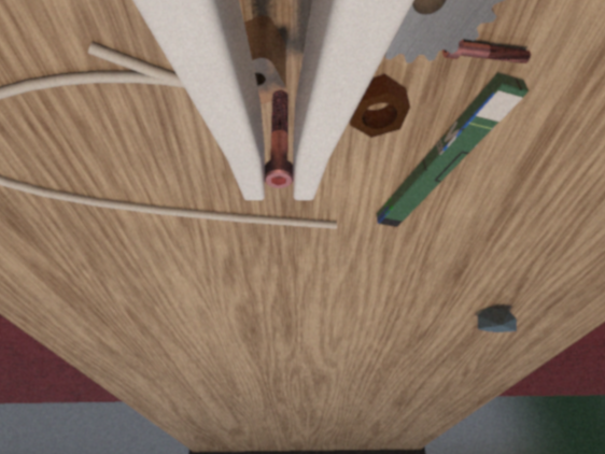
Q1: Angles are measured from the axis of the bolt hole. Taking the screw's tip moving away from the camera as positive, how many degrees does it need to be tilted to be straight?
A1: 1.9°
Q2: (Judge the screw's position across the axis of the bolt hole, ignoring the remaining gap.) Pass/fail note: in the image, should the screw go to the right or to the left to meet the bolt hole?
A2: To the left
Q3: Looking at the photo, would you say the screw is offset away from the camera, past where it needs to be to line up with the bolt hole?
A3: No
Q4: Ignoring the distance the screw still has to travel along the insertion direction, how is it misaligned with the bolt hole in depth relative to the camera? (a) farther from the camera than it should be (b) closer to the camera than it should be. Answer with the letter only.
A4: b
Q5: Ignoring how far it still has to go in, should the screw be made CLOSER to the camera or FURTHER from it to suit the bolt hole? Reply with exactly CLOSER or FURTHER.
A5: FURTHER
